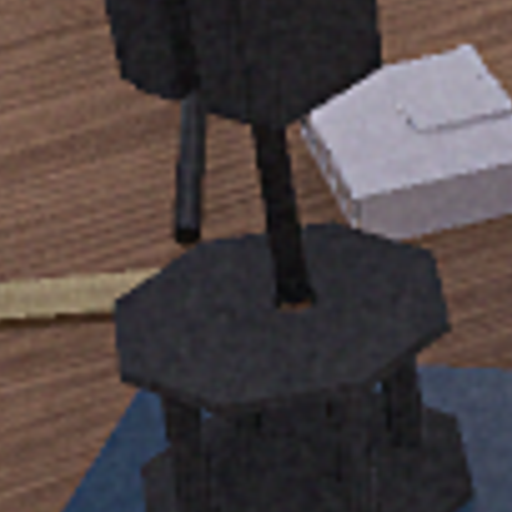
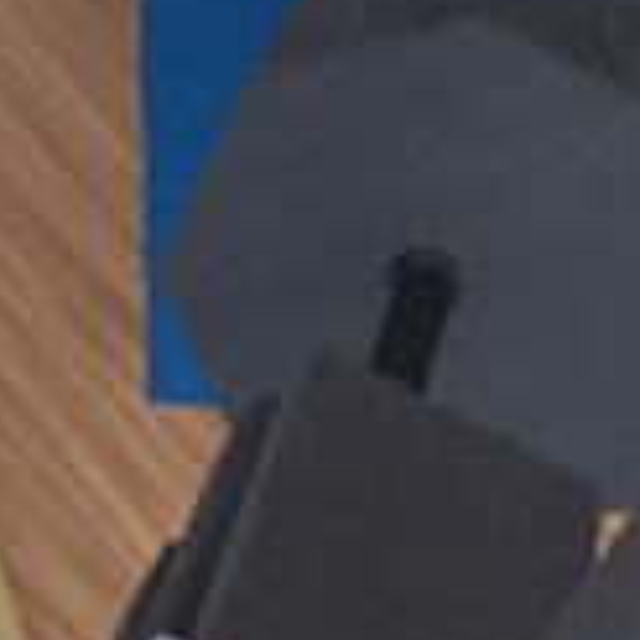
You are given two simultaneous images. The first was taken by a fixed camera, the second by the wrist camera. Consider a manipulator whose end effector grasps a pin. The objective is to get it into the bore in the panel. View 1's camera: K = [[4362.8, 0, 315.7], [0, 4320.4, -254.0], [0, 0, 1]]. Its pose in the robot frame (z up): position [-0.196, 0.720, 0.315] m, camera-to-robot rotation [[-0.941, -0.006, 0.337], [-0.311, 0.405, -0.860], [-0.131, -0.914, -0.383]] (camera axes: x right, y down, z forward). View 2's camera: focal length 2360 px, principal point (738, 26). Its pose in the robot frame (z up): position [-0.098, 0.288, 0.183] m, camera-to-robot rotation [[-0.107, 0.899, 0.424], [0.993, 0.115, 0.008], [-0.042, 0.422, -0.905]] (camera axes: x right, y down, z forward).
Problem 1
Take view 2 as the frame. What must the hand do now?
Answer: It's lined up and straight, so guide it straight in.
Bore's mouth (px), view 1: (294, 299)
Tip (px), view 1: (294, 298)
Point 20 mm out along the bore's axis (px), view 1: (273, 164)
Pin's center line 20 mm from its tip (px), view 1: (273, 163)
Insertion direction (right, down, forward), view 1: [0.13, 0.91, 0.38]
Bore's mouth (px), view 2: (426, 282)
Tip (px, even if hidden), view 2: (426, 284)
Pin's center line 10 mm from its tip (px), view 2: (402, 359)
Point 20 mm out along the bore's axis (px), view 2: (377, 441)
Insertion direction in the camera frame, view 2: [0.04, -0.42, 0.91]
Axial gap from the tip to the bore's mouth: 0.1 mm
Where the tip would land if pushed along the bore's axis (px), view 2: (426, 282)
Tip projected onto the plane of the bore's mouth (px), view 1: (294, 299)
